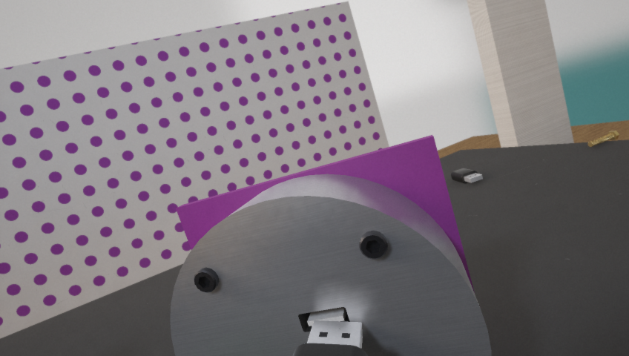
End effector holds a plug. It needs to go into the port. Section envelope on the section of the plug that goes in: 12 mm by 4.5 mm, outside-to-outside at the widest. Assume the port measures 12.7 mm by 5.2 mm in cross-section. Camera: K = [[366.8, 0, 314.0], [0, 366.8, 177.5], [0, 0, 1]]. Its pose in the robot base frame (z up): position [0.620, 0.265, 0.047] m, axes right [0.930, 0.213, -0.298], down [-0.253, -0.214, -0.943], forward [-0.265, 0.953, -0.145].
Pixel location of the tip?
(337, 328)

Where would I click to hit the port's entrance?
(323, 319)

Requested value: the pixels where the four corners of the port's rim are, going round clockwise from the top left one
(297, 314), (345, 306), (351, 325), (303, 332)

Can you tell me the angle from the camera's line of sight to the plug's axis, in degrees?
35

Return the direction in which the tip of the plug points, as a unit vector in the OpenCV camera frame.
[0.18, -0.21, 0.96]

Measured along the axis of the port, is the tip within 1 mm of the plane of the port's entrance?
Yes

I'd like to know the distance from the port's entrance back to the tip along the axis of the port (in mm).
0

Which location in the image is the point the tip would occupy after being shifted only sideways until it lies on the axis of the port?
(323, 320)

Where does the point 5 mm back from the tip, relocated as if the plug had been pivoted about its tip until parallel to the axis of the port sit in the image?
(334, 341)

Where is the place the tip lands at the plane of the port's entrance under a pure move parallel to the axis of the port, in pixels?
(338, 327)

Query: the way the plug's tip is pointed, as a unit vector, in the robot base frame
[-0.04, 1.00, 0.01]

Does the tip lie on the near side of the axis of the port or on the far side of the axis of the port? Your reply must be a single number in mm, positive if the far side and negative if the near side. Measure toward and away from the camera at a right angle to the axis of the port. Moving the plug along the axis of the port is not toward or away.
1

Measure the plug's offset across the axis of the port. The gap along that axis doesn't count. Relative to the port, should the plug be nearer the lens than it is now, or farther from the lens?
Nearer

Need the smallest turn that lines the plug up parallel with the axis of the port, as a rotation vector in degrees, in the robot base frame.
[-1, 0, -2]

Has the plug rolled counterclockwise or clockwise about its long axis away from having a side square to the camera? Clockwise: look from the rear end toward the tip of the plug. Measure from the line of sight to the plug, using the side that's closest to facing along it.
Counterclockwise

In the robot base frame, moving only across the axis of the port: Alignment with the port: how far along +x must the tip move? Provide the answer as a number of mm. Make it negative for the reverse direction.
-3

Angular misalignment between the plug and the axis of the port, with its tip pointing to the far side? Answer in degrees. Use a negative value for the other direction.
1

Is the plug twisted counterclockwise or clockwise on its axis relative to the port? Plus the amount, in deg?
13° clockwise

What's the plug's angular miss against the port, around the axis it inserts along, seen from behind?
13 degrees clockwise

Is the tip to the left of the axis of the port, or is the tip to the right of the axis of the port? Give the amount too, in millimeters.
4 mm right
